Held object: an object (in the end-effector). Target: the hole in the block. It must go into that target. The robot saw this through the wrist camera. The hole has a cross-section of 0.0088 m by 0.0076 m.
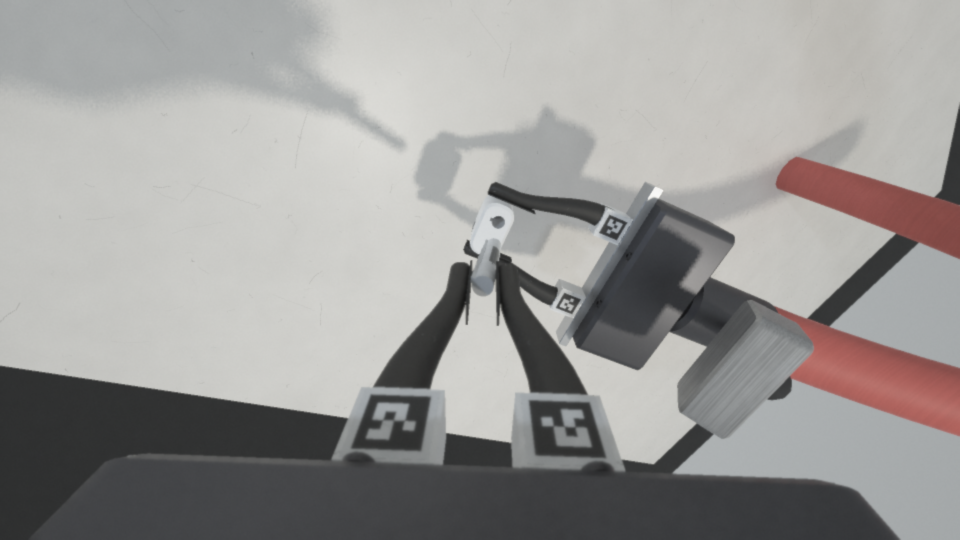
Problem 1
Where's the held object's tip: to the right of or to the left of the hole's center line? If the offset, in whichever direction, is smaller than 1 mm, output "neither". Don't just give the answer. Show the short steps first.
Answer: Tip at [493, 245], hole at [498, 222]
Gap along the axis ≈ 29.8 mm
Pushed straight in, it lands at [493, 226]
Its miss has a component of 5.2 px left
Scale that way ≈ 1.79 px/mm
Offset = 5.2 / 1.79 = 2.9 mm
Answer: left

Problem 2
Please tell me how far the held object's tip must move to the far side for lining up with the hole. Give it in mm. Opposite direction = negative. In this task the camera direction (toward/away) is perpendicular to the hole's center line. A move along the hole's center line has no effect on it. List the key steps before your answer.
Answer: Tip at [493, 245], hole at [498, 222]
Gap along the axis ≈ 29.8 mm
Pushed straight in, it lands at [493, 226]
Its miss has a component of 4.2 px to the far side
Scale that way ≈ 1.71 px/mm
Offset = 4.2 / 1.71 = 2.5 mm
Answer: -2.5

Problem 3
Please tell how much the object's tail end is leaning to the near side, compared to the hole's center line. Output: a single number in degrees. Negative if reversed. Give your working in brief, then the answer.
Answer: If it were straight, the object would be seen about 21° from end-on
It's seen about 13° from end-on
Its tail end leans 21 - 13 = 8° to the near side, so its tip points to the far side
Answer: 8
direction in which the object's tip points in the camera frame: [0.10, -0.27, 0.96]
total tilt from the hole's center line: 9°
